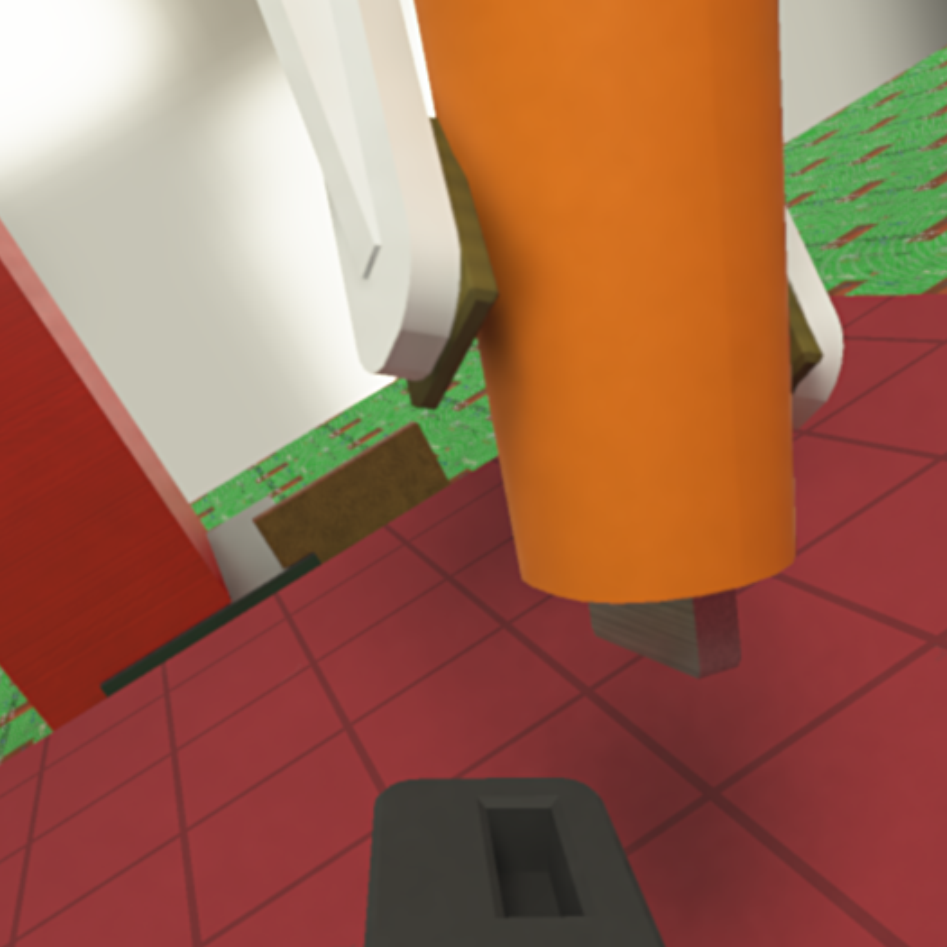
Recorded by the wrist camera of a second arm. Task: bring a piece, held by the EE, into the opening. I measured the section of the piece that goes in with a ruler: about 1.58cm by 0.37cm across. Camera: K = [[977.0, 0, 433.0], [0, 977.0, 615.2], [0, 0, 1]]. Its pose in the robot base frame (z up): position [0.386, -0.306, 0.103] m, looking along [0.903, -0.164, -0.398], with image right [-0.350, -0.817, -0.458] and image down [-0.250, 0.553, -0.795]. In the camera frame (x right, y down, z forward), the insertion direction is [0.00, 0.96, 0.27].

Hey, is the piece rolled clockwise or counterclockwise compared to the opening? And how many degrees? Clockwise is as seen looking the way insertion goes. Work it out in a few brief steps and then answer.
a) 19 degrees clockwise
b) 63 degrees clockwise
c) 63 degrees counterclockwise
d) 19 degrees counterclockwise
Across its tip, its midline runs from [642, 655] to [679, 644]
Matched to the opening, that would run from [640, 653] to [682, 646]
So it's rolled about 19° counterclockwise
Answer: d
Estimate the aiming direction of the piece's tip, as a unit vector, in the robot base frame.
[-0.06, 0.35, -0.94]
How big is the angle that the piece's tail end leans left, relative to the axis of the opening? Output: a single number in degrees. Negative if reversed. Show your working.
Tip at [661, 650]
30 mm back along its center line: [617, 263]
If it were straight, that would be at [686, 257]
The difference has a component of 69.2 px left
At about 14.02 px/mm, that's 69.2 / 14.02 = 4.9 mm
Its tail end leans asin(4.9 / 30) = 9° that way, so its tip points right
Answer: 9
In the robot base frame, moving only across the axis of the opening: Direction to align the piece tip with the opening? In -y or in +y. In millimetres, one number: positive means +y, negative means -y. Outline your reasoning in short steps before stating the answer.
Move right ≈ -9.7 mm, along [-0.51, -0.75, -0.42]
Move away from the camera ≈ -5.4 mm, along [0.86, -0.44, -0.25]
y: -9.7 × -0.75 + -5.4 × -0.44 = 9.7 mm
Answer: 9.7
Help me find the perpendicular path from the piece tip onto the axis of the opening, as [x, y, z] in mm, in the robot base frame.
[0.3, 9.7, 5.4]
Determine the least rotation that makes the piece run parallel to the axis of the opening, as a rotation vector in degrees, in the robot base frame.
[9, -3, -2]
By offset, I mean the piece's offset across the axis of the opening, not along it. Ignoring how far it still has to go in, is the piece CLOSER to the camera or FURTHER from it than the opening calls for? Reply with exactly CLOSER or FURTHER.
FURTHER
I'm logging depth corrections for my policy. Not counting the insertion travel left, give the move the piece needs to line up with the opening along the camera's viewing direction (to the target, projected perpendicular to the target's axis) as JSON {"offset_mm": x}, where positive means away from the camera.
{"offset_mm": -5.4}
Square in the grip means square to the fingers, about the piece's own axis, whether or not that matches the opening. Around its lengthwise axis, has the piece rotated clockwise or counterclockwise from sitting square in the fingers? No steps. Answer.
clockwise
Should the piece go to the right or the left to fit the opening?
It should go to the left.
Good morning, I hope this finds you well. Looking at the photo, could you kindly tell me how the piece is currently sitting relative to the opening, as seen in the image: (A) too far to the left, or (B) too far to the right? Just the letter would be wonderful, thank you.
B
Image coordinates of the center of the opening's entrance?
[530, 849]
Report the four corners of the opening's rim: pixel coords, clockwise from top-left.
[486, 800], [550, 799], [585, 910], [505, 911]
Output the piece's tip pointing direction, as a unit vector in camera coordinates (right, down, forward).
[0.17, 0.95, 0.26]
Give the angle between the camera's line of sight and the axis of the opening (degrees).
61 degrees
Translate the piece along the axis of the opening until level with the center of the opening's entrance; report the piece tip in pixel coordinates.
[650, 828]
